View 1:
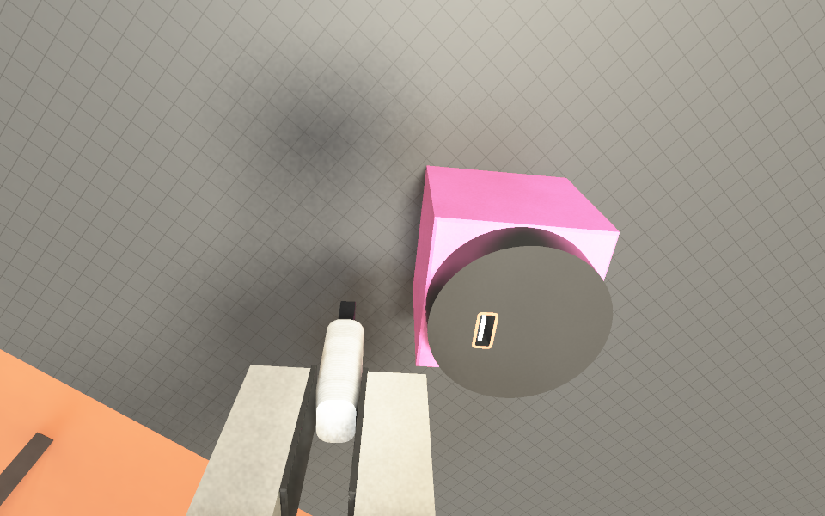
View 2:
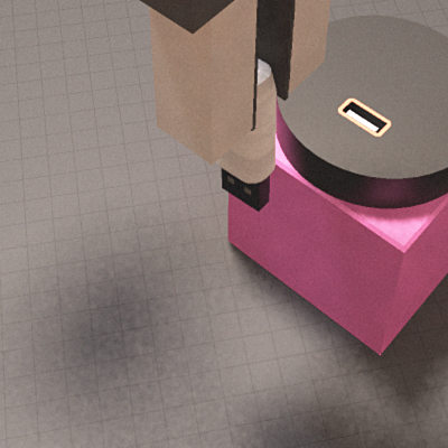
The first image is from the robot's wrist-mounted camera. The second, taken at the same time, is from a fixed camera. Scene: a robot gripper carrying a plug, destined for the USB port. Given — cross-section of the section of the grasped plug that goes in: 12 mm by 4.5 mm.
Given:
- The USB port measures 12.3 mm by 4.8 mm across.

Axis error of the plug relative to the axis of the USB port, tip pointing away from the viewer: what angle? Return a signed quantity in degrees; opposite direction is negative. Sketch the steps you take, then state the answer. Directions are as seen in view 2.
Tip at (245, 194)
20 mm back along its center line: (244, 140)
If it were straight, that would be at (247, 145)
The difference has a component of 5.0 px away from the viewer
At about 3.4 px/mm, that's 5.0 / 3.4 = 1.5 mm
Its back end leans asin(1.5 / 20) = 4° that way, so its tip points toward the viewer
=> -4

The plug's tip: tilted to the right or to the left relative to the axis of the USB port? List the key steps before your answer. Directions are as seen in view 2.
Tip at (245, 194)
20 mm back along its center line: (244, 140)
If it were straight, that would be at (247, 145)
The difference has a component of 3.0 px to the left
At about 4.26 px/mm, that's 3.0 / 4.26 = 0.7 mm
Its back end leans asin(0.7 / 20) = 2° that way, so its tip points to the right
=> right

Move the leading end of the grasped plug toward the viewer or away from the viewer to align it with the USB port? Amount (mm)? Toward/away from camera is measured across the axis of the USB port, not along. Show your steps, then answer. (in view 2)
View 2: tip at (245, 194), USB port at (364, 117)
View 1: tip at (347, 318), USB port at (485, 330)
Let g be the gap along the axis, d the offset away from view 2's camera, and s the offset to the right in view 2
s ≈ -28.6 mm
In view 2 it looks -23.8 mm out along the axis: 0.64 g + 0.77 d + 0.06 s = -23.8
In view 1 it looks -38.9 mm across the axis (right is positive): 0.98 d + 0.21 s = -38.9
Solving: g = 5.9 mm, d = -33.6 mm
=> away, 33.6 mm

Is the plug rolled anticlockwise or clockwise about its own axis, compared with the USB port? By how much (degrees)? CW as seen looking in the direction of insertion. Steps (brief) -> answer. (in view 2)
Across its tip, its midline runs from (227, 183) to (264, 207)
Matched to the USB port, that would run from (227, 182) to (264, 207)
So it's rolled about 1° anticlockwise
=> anticlockwise, 1 degree
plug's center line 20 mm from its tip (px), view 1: (343, 357)
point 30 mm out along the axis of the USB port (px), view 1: (502, 398)
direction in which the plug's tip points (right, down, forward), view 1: [-0.07, -0.40, 0.91]
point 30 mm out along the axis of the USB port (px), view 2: (376, 41)
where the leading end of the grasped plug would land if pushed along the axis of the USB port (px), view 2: (245, 208)
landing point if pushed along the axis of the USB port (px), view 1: (349, 307)

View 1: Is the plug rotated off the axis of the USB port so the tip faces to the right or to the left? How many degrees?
left, 3 degrees
